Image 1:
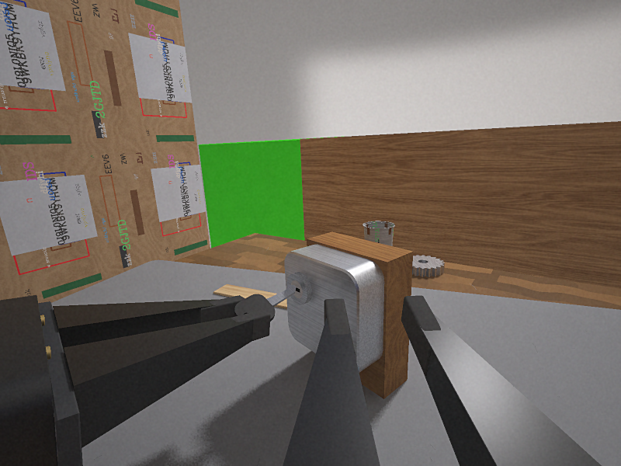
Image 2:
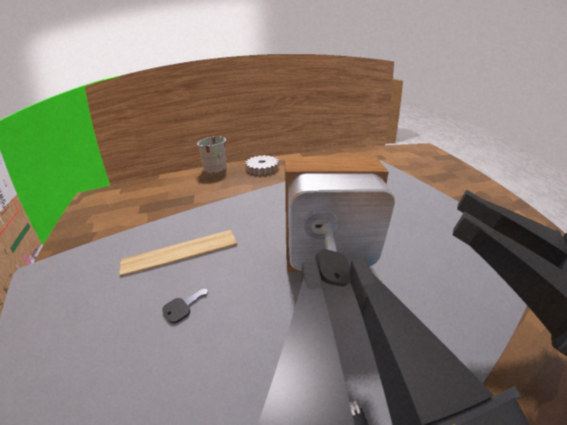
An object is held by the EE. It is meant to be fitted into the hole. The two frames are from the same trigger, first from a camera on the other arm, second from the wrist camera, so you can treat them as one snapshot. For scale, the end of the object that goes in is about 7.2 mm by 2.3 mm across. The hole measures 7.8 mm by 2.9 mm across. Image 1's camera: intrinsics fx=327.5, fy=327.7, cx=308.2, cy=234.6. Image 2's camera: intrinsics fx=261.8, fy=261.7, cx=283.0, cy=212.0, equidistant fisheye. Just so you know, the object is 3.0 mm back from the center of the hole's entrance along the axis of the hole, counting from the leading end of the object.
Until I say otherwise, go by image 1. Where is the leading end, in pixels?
[294, 287]

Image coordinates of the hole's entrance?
[296, 289]

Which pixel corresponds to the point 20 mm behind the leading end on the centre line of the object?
[272, 301]

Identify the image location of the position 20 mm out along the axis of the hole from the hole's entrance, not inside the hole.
[273, 298]

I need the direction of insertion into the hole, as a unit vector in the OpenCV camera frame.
[0.76, -0.20, 0.62]

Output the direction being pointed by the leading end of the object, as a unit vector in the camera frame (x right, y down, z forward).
[0.73, -0.37, 0.57]

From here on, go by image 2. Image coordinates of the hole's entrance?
[321, 226]

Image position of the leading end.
[325, 224]

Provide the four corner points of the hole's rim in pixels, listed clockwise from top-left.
[315, 224], [327, 224], [326, 227], [315, 228]

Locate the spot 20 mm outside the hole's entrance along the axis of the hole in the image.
[325, 245]

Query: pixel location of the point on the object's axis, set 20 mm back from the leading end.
[330, 248]

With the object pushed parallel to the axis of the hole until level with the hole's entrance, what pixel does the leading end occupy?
[324, 221]

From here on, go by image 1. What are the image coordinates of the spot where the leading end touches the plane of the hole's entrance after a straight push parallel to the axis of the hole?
[298, 285]

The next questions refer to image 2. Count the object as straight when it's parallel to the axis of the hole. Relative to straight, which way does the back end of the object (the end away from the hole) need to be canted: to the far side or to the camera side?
Camera side

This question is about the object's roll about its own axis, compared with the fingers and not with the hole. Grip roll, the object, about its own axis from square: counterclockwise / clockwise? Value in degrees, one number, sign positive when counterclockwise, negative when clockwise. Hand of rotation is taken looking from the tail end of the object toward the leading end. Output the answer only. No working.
-27

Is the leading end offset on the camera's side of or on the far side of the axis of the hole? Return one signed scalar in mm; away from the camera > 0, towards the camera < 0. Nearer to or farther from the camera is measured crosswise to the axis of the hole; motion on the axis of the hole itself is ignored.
-2.8

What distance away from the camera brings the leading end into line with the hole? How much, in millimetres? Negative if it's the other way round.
2.8

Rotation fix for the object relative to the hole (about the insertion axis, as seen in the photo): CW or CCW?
CCW
